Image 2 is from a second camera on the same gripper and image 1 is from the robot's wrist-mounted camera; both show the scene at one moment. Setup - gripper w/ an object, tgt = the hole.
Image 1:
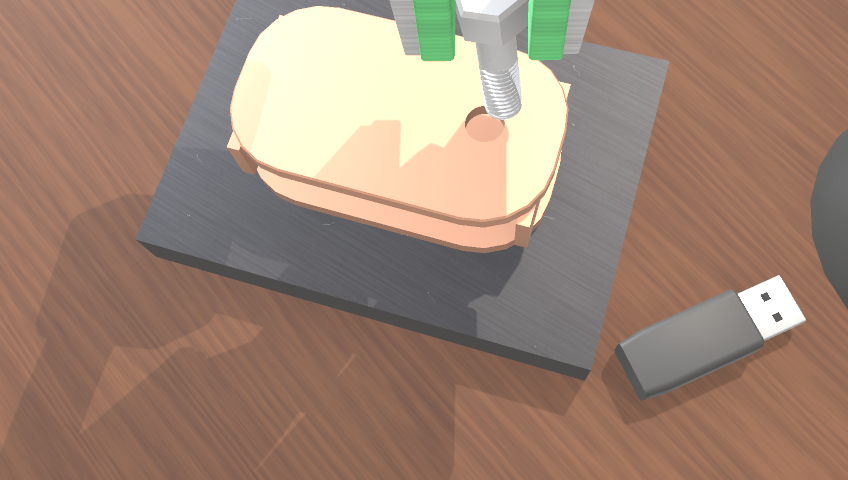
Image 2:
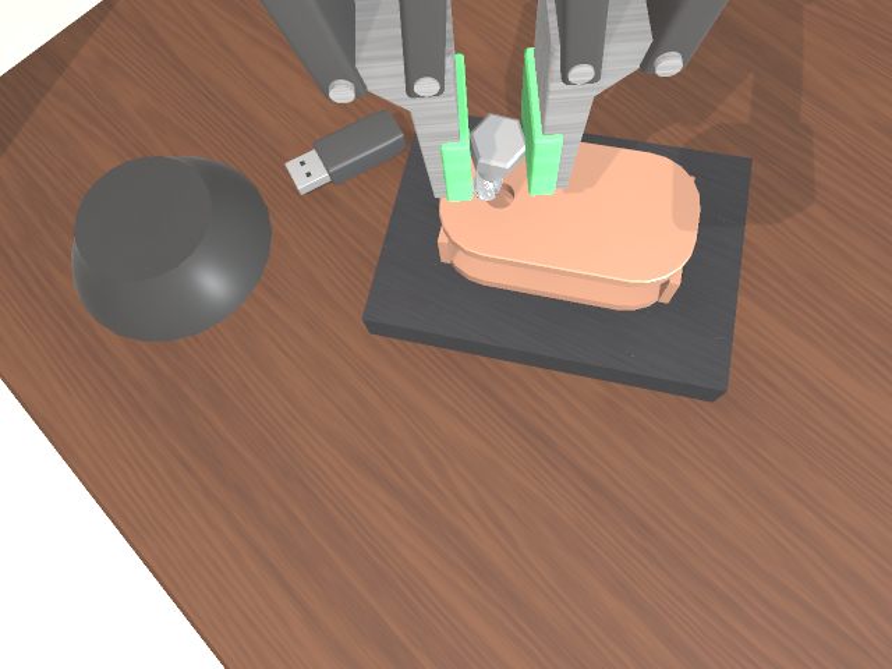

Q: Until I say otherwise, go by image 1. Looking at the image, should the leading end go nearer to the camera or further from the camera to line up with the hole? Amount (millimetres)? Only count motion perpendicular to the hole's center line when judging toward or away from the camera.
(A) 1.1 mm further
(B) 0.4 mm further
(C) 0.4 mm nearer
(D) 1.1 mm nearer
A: D

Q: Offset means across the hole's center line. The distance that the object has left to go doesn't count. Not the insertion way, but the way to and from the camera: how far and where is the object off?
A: 1.1 mm too far from the camera

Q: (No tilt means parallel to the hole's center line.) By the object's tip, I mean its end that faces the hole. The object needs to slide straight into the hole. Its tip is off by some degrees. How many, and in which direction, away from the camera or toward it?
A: 11.2 degrees, toward the camera.

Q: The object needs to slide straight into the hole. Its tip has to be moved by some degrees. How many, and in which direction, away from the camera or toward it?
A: 11.2 degrees, away from the camera.
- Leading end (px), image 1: (503, 105)
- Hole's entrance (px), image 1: (484, 123)
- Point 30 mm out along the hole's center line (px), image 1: (484, 53)
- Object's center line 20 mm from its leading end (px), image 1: (495, 40)
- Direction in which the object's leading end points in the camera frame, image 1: [0.15, 0.49, 0.86]
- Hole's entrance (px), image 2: (499, 195)
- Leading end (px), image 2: (486, 187)
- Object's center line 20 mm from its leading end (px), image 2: (493, 160)
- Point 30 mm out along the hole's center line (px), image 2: (500, 134)
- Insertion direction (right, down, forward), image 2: [0.07, 0.32, 0.95]
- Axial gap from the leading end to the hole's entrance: 6.5 mm
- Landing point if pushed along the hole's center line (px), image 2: (486, 199)
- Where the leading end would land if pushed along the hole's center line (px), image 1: (503, 119)

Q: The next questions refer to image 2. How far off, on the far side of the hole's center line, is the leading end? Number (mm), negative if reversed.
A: -1.3
